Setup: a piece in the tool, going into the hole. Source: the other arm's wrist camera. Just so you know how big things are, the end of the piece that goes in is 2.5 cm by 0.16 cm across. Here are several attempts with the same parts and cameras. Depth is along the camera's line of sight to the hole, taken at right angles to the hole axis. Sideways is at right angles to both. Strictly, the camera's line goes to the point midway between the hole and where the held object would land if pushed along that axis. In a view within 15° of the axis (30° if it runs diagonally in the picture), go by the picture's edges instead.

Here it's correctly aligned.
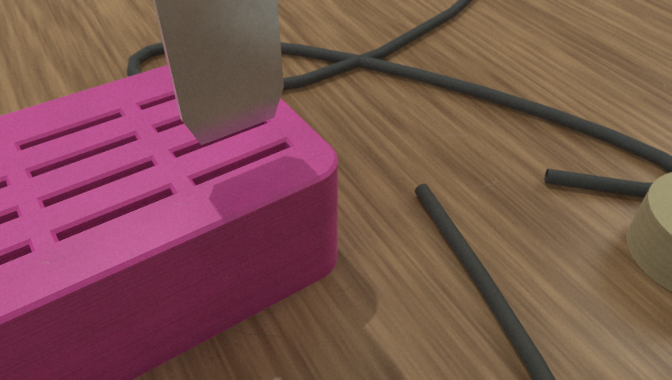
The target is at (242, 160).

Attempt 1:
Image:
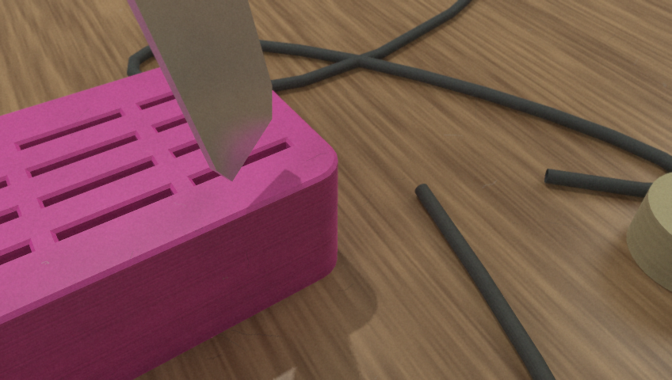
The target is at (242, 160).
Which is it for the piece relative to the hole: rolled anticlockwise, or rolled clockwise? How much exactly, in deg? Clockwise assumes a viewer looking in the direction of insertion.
32° anticlockwise
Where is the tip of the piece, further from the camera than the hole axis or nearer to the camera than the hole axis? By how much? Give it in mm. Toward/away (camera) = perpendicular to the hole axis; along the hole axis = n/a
7.7 mm nearer
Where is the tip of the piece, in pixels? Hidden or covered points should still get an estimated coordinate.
(251, 148)

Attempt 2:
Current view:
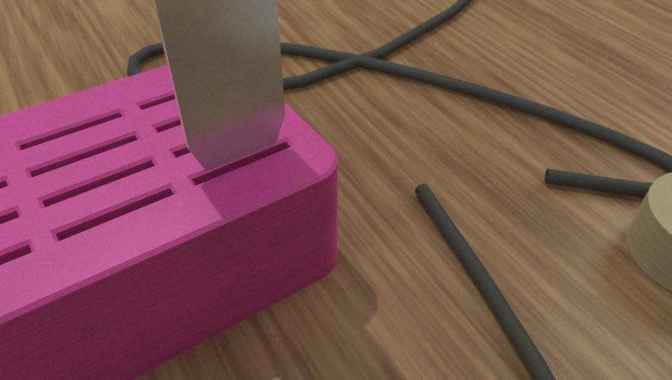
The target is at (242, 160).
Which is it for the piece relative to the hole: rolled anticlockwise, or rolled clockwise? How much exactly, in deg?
0°
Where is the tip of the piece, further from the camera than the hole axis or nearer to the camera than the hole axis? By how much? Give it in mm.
0.2 mm further
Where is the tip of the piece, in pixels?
(241, 156)

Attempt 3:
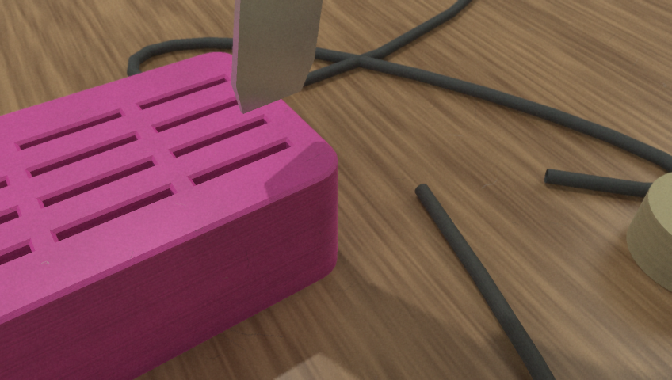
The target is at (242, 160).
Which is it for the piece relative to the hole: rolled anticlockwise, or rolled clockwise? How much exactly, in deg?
15° anticlockwise
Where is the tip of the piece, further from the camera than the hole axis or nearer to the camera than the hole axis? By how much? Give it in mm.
3.6 mm further
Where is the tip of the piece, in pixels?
(272, 101)

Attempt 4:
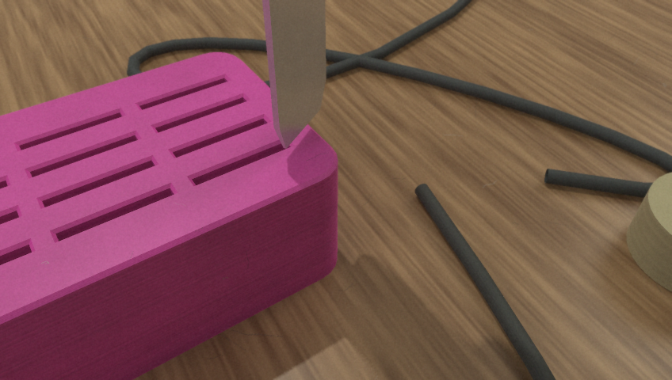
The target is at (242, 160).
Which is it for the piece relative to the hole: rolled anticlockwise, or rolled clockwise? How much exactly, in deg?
31° anticlockwise
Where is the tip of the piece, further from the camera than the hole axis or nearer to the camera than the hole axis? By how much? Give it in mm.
8.0 mm further
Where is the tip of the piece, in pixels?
(302, 127)

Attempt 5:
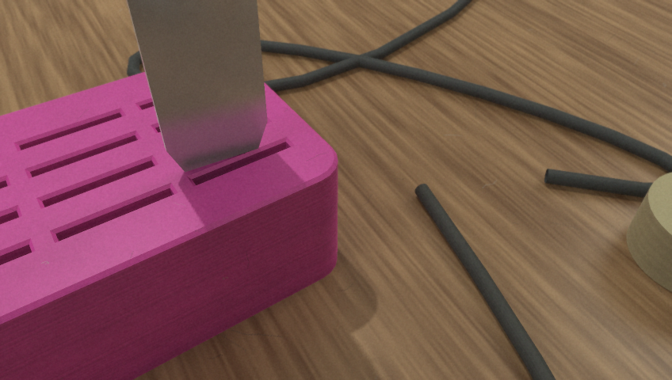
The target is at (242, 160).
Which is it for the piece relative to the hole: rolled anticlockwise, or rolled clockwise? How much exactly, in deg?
5° clockwise
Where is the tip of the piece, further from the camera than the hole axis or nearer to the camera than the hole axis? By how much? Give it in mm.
1.4 mm further
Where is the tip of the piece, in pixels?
(222, 159)

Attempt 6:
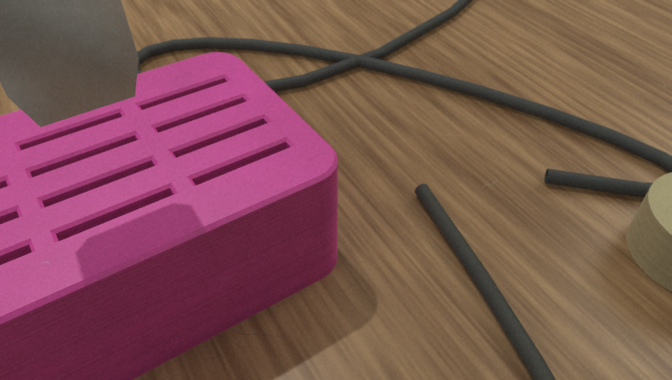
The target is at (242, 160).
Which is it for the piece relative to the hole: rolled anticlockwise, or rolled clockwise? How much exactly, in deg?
0°
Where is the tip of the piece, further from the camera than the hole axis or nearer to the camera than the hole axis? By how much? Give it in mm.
0.7 mm nearer
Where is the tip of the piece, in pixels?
(89, 110)

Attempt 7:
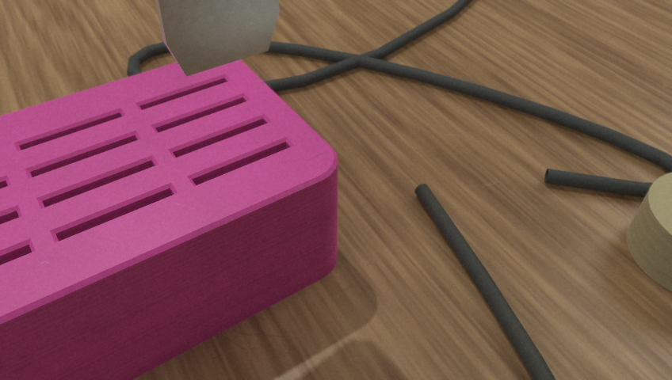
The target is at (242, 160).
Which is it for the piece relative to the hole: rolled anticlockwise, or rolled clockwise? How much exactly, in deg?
4° anticlockwise
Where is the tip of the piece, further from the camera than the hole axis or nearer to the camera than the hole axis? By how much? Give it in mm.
3.5 mm nearer
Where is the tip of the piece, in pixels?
(228, 62)
